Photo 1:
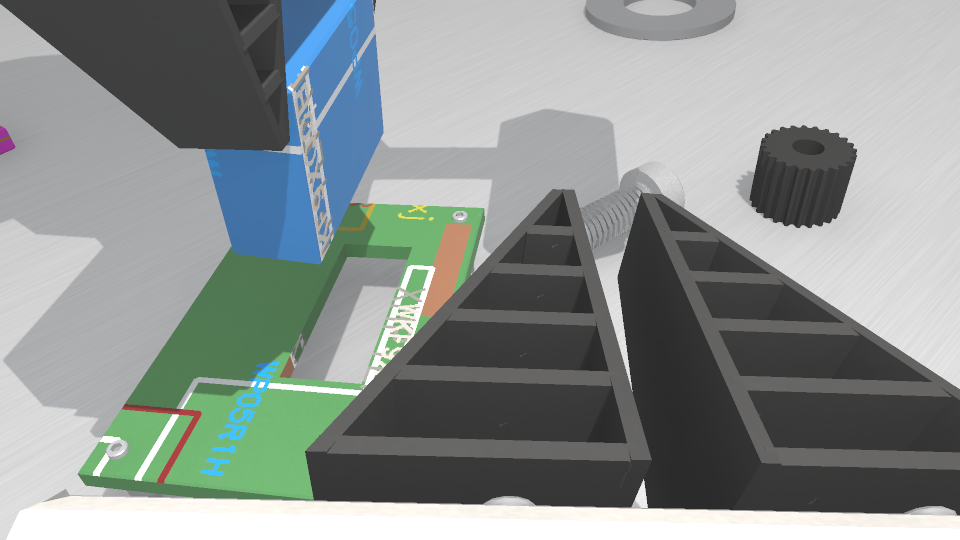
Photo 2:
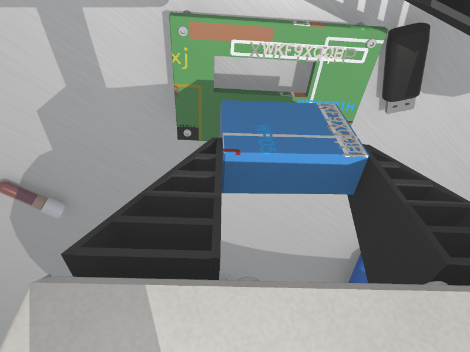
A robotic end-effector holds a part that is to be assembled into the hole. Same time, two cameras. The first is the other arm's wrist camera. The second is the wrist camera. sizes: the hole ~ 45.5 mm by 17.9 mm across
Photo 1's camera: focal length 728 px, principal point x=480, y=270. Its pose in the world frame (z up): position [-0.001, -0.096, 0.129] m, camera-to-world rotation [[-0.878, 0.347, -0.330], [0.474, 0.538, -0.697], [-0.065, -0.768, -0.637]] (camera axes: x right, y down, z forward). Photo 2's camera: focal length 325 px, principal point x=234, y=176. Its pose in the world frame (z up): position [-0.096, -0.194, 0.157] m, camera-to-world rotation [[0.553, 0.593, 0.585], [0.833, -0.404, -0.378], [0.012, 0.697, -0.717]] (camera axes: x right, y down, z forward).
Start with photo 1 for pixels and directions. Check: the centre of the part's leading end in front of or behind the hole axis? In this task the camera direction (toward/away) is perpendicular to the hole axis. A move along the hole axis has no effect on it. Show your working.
Photo 1: leading end at x=317, y=188, hole at x=352, y=306
Photo 2: leading end at x=276, y=120, hole at x=263, y=77
Let g be the gap along the axis, d the offset away from photo 1's camera, and s the offset to the right in photo 1
s ≈ -1.3 mm
In photo 1 it looks 24.2 mm out along the axis: 0.76 g + 0.65 d = 24.2
In photo 2 it looks 2.4 mm across the axis (right is positive): -0.98 d - 0.18 s = 2.4
Solving: g = 33.7 mm, d = -2.2 mm
Answer: in front
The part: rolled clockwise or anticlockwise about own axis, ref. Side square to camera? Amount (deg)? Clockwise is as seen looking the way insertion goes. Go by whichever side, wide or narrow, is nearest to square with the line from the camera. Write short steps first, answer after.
Across its leading end, its midline runs from x=281, y=184 to x=353, y=193
Square to the camera, that would run from x=278, y=194 to x=354, y=183
So it's rolled about 24° clockwise
Answer: clockwise, 24°
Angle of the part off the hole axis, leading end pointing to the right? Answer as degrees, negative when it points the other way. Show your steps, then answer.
Leading end at x=317, y=188
30 mm back along its center line: x=293, y=45
If it were straight, that would be at x=280, y=42
The difference has a component of 11.4 px to the right
At about 5.97 px/mm, that's 11.4 / 5.97 = 1.9 mm
Its rear end leans asin(1.9 / 30) = 4° that way, so its leading end points to the left
Answer: -4
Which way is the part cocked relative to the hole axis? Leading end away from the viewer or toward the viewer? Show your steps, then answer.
Leading end at x=317, y=188
30 mm back along its center line: x=293, y=45
If it were straight, that would be at x=280, y=42
The difference has a component of 4.9 px toward the viewer
At about 2.2 px/mm, that's 4.9 / 2.2 = 2.2 mm
Its rear end leans asin(2.2 / 30) = 4° that way, so its leading end points away from the viewer
Answer: away
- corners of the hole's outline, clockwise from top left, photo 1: x=344, y=243, x=412, y=247, x=361, y=383, x=279, y=377
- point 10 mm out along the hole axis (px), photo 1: x=344, y=272
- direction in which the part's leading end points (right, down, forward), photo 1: [-0.02, 0.74, 0.68]
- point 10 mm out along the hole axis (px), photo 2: x=264, y=88
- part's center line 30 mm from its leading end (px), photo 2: x=290, y=167
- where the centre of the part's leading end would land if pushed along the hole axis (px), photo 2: x=268, y=78
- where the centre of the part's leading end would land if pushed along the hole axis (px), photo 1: x=347, y=313
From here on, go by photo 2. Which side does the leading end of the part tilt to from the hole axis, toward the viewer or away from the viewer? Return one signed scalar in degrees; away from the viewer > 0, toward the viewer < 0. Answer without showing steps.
4
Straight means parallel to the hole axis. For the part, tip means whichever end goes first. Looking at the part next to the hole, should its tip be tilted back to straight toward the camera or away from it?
Its tip should be tilted back toward the camera.
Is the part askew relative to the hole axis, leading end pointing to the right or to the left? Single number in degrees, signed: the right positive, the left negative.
-4
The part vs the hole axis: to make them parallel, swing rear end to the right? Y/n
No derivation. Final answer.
no
